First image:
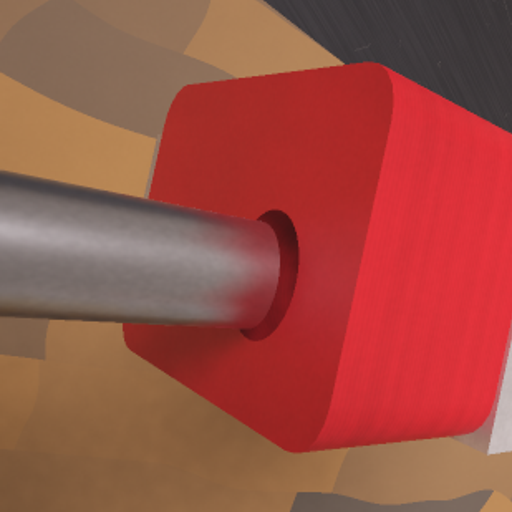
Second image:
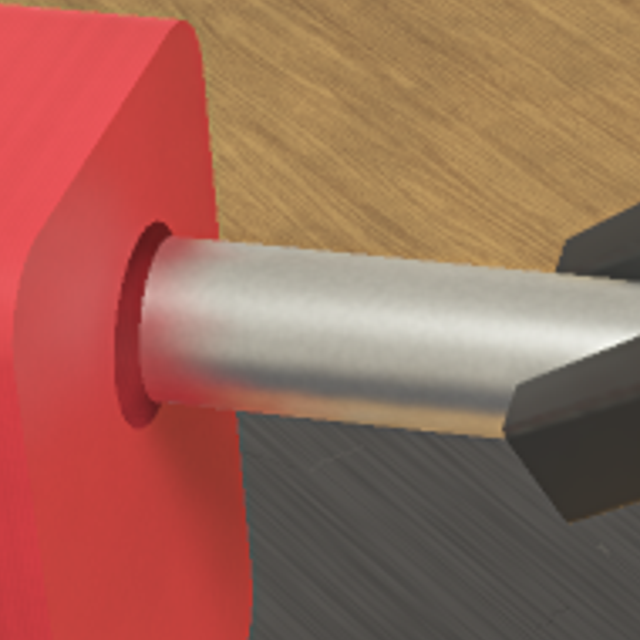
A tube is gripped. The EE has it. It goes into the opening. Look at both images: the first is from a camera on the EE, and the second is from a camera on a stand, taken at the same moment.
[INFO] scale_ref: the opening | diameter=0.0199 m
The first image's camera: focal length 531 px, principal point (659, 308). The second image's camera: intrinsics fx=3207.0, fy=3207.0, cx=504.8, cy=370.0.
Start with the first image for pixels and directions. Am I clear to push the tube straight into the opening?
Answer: Yes. It's lined up and straight, so guide it straight in.
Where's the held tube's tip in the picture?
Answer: (253, 275)
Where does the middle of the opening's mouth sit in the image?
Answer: (263, 274)
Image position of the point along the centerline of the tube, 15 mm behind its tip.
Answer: (109, 257)
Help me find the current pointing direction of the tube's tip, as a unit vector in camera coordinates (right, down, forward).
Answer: [0.52, 0.09, 0.85]
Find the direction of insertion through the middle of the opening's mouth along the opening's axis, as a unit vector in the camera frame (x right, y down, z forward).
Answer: [0.50, 0.11, 0.86]
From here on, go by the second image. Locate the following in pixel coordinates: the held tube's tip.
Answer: (164, 319)
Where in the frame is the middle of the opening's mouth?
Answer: (149, 325)
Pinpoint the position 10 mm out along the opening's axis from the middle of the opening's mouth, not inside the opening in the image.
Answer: (249, 336)
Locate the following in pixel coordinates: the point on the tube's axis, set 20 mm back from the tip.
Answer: (370, 339)
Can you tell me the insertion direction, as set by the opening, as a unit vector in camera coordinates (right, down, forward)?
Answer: [-0.97, -0.11, 0.20]
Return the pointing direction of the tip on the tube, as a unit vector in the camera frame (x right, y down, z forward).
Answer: [-0.98, -0.10, 0.17]
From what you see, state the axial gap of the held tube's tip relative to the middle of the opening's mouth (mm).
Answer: 1.6
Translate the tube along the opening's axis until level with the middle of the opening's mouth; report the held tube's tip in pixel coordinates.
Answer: (149, 317)
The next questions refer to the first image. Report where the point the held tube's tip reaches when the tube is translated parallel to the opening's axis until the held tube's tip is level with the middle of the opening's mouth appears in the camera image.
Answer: (265, 276)
